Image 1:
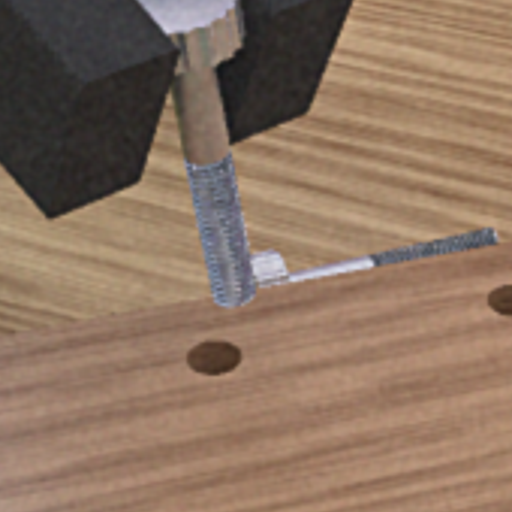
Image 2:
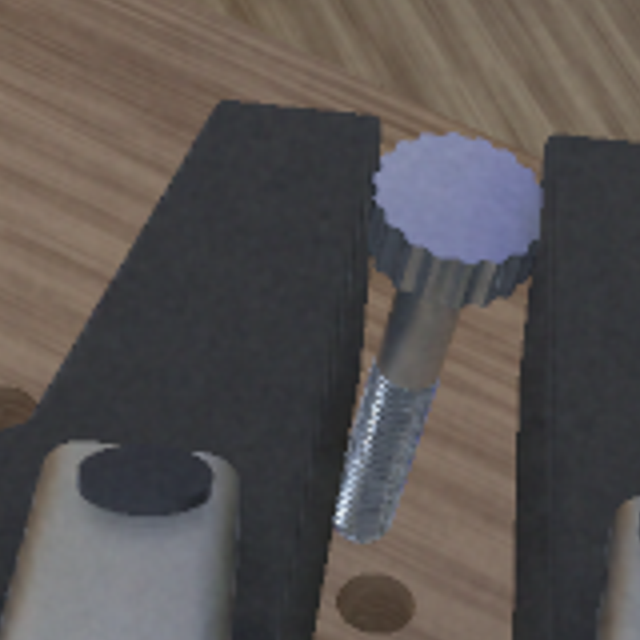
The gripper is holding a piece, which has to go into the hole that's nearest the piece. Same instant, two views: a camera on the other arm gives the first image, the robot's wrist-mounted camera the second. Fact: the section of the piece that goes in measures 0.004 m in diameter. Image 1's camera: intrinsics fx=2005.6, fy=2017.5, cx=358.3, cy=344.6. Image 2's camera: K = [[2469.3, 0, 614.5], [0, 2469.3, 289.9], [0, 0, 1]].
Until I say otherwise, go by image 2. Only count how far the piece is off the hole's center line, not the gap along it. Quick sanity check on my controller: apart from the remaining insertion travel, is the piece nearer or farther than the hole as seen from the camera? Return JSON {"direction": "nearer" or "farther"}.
{"direction": "farther"}

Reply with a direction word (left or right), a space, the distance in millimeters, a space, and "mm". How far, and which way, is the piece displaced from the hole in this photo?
left 1.8 mm

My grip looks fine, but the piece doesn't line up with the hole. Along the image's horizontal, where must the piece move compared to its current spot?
To the right of it.

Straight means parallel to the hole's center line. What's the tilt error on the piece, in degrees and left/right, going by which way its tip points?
5.6° left

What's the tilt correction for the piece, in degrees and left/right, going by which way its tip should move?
5.6° right

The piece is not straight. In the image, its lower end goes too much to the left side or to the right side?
left

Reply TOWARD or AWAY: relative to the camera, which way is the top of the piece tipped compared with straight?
TOWARD

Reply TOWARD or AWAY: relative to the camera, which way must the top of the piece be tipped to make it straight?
AWAY

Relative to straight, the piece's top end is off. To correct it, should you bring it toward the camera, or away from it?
away
